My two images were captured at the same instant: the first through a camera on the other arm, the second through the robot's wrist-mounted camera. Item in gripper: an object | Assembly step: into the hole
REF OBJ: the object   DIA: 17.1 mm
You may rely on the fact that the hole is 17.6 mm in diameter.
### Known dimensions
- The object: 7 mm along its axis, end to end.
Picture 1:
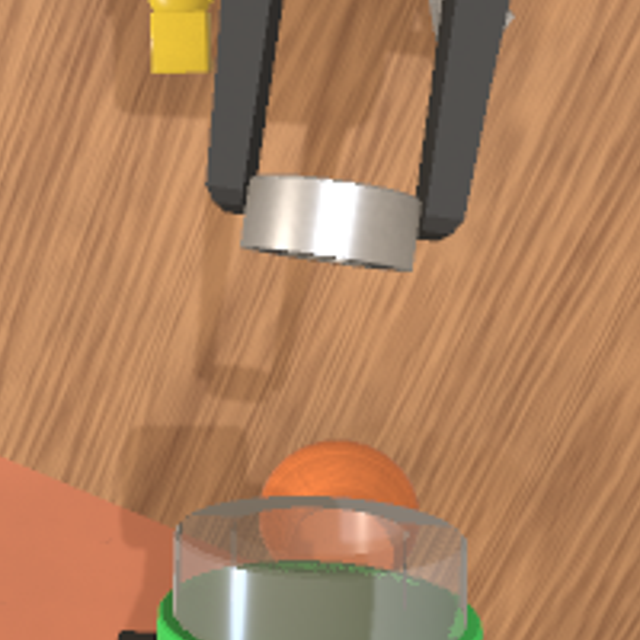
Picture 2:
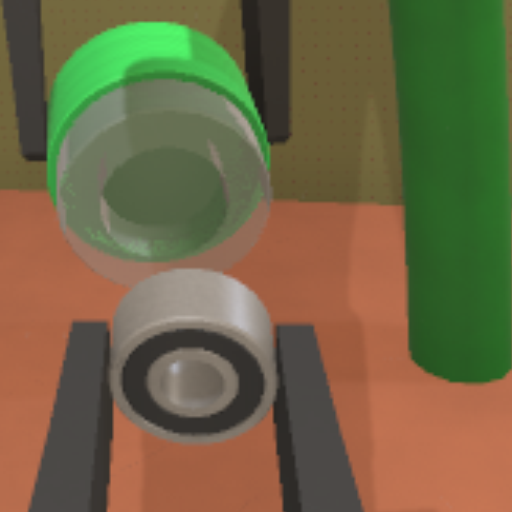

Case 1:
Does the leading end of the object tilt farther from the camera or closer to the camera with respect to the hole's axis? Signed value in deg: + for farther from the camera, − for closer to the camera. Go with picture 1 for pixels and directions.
-2

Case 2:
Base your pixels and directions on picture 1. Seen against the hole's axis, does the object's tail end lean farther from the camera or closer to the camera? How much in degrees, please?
farther, 2°

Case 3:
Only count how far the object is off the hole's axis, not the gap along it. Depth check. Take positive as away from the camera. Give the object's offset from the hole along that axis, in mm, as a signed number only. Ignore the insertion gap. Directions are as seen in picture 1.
-3.1

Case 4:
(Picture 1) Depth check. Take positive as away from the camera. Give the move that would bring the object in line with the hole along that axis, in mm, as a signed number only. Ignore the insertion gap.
+3.1

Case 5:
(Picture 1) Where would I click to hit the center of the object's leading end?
[325, 259]

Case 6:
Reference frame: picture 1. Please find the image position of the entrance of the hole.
[319, 529]

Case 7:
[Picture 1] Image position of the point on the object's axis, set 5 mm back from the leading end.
[332, 209]

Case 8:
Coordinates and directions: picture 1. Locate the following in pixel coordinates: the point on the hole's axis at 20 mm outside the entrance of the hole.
[322, 331]

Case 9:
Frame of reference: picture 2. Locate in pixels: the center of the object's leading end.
[191, 332]

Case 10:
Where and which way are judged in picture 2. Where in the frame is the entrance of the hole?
[165, 204]

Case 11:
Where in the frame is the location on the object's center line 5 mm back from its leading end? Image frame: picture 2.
[192, 369]

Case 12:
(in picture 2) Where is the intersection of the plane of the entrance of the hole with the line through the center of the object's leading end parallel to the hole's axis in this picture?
[163, 184]

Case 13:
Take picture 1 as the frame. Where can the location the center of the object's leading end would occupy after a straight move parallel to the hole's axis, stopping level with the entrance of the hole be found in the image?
[320, 537]

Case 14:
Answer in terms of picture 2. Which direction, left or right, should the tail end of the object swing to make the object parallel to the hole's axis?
right

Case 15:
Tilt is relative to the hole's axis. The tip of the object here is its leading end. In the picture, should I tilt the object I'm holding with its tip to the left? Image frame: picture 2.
Yes
